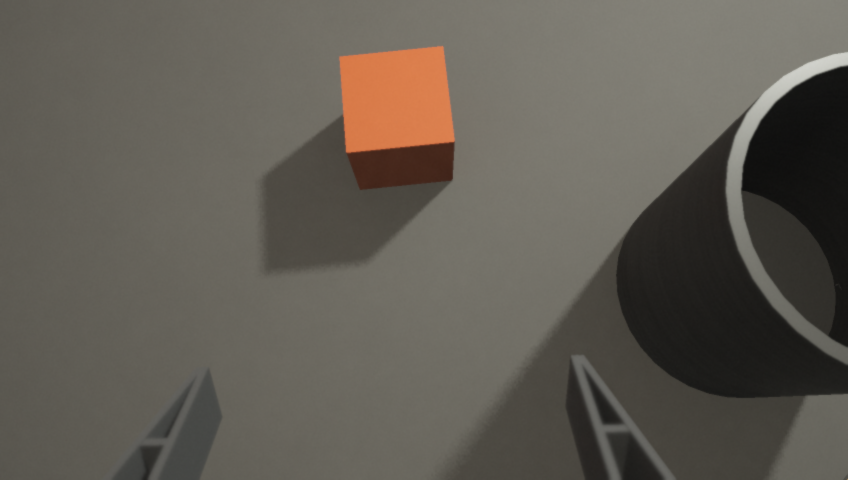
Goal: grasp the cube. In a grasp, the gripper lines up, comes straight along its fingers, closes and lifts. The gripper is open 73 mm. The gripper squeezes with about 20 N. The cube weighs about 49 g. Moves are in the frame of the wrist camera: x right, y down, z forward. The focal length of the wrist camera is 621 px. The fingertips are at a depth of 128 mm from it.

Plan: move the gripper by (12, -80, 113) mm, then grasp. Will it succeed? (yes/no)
yes
